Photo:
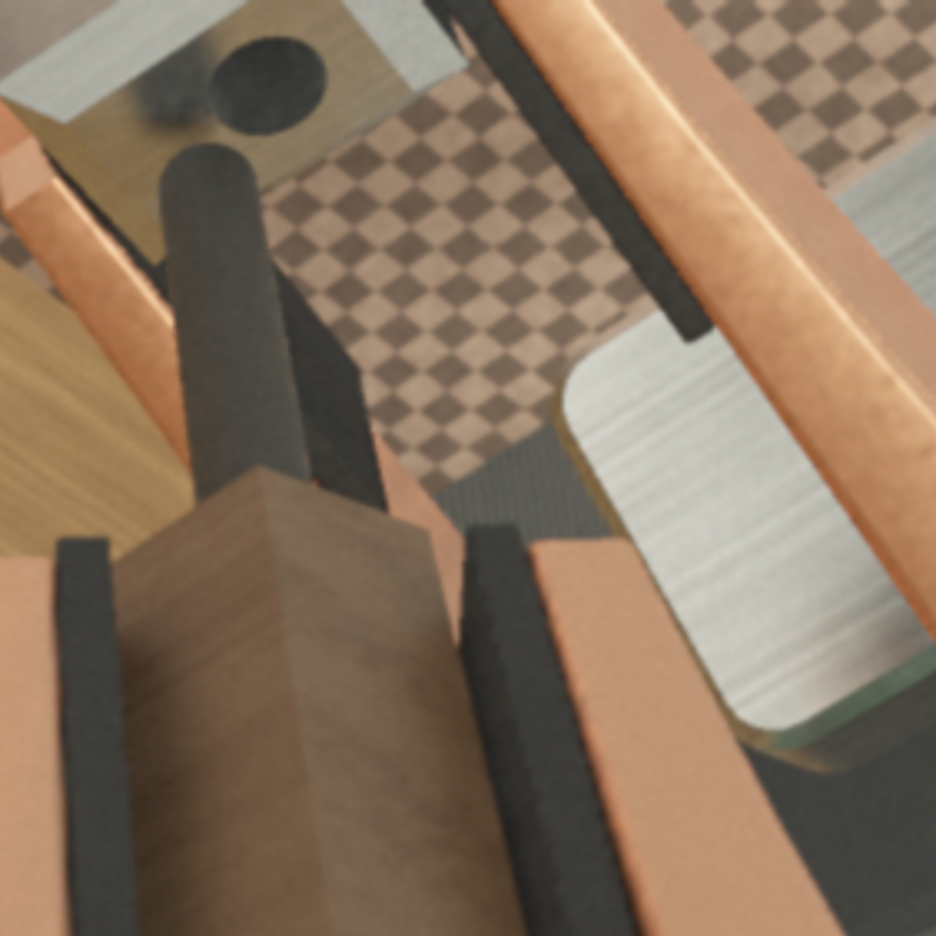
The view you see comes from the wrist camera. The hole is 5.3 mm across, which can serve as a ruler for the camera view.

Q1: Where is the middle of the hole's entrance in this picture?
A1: (268, 86)

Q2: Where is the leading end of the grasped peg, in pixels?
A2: (206, 184)

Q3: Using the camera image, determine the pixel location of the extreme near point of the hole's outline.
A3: (254, 39)

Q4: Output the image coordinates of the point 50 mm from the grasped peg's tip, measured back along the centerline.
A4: (305, 838)

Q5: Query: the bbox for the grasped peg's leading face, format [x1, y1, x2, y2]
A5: [171, 150, 242, 217]

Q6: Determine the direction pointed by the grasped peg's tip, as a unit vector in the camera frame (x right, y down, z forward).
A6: [-0.02, -0.57, 0.82]

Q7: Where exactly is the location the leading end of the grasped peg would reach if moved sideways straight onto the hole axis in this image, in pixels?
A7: (279, 122)

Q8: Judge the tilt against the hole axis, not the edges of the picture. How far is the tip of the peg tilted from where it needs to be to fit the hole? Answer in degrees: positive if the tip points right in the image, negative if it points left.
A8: +3°

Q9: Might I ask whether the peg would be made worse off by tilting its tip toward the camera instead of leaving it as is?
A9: No

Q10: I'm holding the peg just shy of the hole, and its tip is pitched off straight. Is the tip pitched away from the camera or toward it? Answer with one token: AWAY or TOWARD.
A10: AWAY

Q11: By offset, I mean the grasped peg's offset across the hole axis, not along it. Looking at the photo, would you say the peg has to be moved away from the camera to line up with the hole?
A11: No

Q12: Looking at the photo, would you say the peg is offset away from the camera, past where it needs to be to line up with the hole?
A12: Yes
